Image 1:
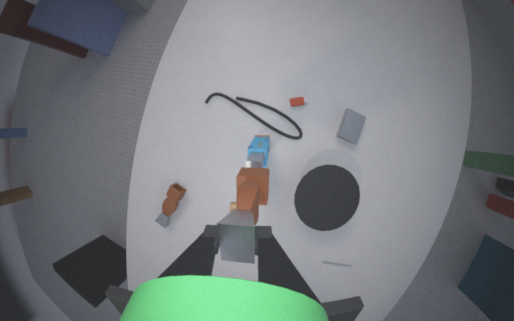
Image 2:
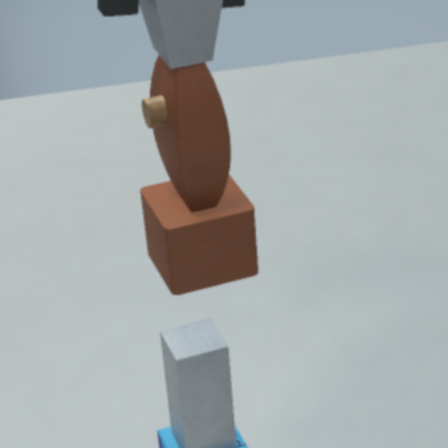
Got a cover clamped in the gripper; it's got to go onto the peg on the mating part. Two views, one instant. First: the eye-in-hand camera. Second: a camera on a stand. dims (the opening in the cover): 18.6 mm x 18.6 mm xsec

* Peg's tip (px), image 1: (253, 168)
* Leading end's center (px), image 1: (254, 180)
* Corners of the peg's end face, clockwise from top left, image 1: (245, 161), (261, 161), (261, 176), (246, 175)
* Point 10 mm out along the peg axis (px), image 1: (252, 171)
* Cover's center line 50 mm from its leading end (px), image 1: (247, 206)
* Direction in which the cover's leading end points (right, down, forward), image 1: [0.11, -0.31, 0.94]
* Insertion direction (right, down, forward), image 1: [0.10, -0.31, 0.94]
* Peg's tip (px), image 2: (193, 338)
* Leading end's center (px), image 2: (202, 263)
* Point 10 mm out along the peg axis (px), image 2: (191, 312)
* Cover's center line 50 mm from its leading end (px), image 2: (188, 114)
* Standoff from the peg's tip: 28.3 mm
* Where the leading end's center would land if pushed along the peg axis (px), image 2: (209, 339)
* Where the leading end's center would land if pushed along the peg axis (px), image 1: (257, 171)

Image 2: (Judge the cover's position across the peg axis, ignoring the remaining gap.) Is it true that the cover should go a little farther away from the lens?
Yes

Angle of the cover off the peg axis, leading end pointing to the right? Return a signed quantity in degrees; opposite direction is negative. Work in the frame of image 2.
0.3

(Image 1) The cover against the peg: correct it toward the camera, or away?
toward the camera

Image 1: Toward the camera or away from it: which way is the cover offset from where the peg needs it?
Away
